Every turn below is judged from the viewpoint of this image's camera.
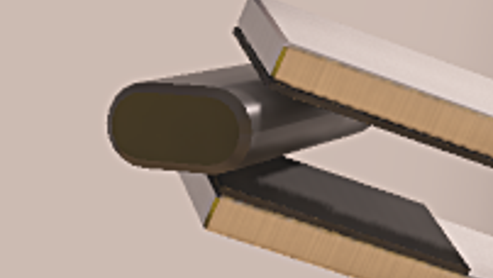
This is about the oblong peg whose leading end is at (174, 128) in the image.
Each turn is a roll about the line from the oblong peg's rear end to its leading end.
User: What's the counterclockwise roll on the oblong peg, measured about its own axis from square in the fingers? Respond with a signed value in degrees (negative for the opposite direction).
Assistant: 23

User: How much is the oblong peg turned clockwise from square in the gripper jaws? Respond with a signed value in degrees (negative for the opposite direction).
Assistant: -23
